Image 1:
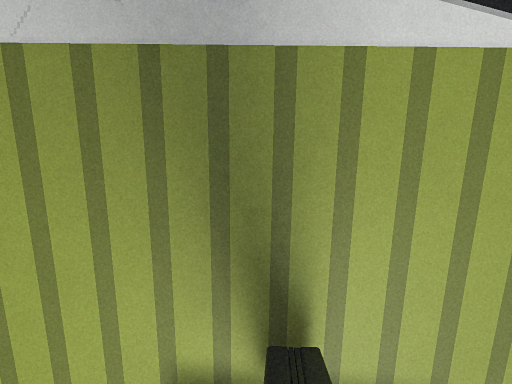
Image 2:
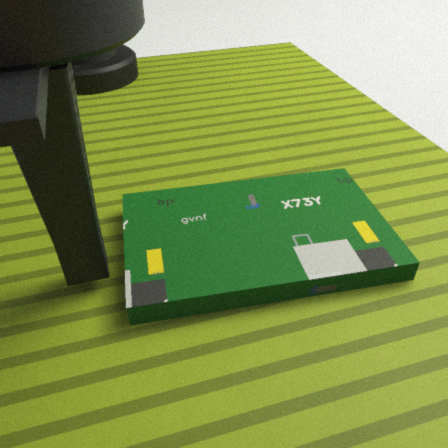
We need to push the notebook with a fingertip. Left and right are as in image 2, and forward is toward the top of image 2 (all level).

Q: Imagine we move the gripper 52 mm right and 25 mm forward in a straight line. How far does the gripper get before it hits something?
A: About 9 mm
